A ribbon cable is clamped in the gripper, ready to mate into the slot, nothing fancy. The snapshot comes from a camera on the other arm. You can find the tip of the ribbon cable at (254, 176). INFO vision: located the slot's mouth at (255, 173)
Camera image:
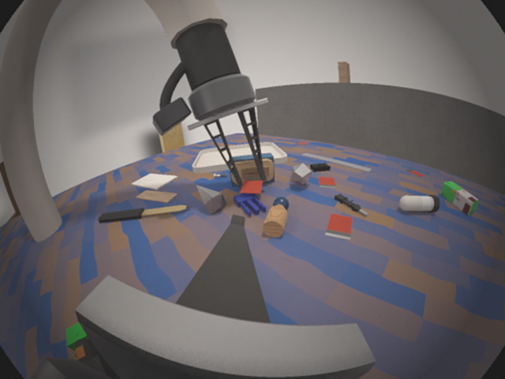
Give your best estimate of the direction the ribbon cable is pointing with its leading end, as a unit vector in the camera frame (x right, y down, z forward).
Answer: [0.14, -0.55, 0.82]

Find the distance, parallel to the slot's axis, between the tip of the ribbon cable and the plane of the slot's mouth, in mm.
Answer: Unclear at this size: roughly 0 to 18 mm. A closer look would settle it.

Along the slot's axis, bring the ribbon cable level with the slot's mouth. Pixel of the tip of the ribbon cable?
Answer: (253, 175)

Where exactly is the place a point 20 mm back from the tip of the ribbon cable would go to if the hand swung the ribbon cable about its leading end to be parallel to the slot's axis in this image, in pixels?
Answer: (256, 182)

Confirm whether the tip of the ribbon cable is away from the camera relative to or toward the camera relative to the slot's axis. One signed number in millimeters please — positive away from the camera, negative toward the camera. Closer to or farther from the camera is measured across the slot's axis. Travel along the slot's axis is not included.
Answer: 2.2

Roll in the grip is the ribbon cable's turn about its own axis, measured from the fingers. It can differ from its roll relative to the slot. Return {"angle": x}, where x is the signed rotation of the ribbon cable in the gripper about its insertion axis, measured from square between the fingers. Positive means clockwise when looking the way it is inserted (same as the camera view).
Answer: {"angle": 13}

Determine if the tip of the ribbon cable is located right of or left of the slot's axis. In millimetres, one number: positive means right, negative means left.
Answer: -3.5

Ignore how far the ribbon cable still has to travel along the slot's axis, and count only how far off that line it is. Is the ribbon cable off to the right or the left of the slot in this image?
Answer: The left

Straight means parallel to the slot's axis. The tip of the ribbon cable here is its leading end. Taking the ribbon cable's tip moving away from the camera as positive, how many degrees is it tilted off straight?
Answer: -4°

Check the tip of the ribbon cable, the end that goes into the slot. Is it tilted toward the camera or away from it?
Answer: Toward the camera

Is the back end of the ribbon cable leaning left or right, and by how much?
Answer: Left, 16°
